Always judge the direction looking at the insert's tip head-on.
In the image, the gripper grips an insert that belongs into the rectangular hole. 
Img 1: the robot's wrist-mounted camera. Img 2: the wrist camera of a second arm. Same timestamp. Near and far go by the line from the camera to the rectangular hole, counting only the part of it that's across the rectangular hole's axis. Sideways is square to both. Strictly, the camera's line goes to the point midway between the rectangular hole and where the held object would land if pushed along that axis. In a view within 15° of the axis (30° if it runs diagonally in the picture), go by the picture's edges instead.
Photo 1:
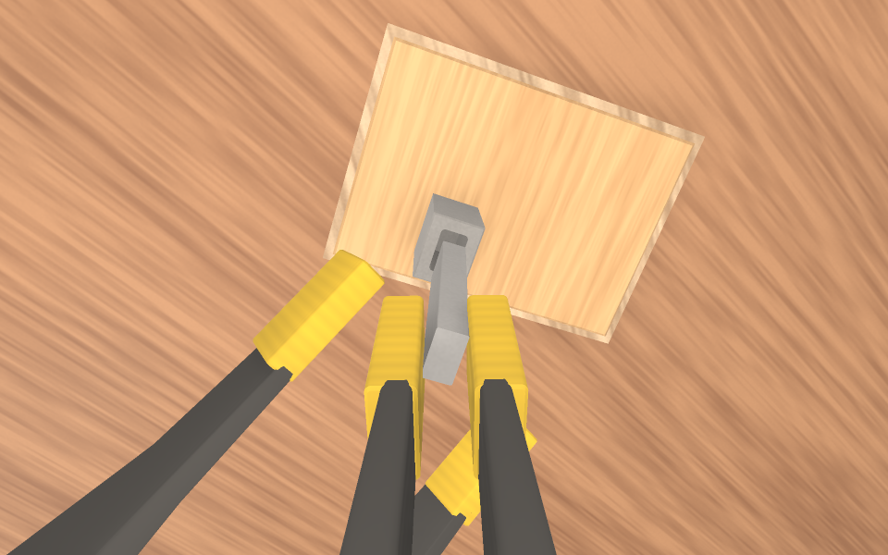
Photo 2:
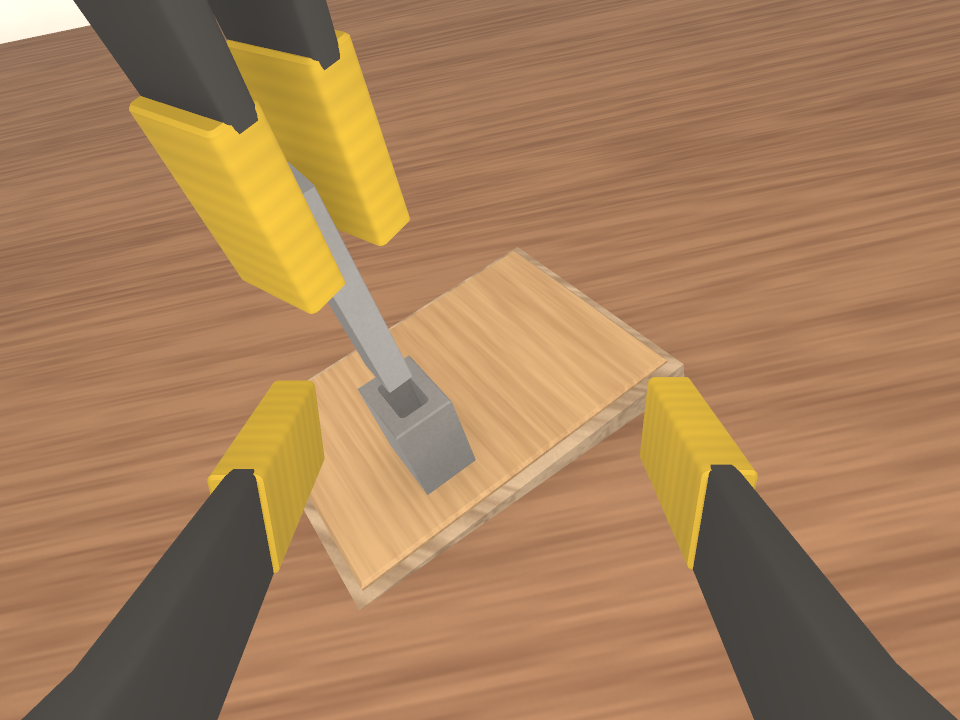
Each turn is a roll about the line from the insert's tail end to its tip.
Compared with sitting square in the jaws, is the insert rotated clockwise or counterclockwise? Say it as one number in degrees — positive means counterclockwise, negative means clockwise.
17.6
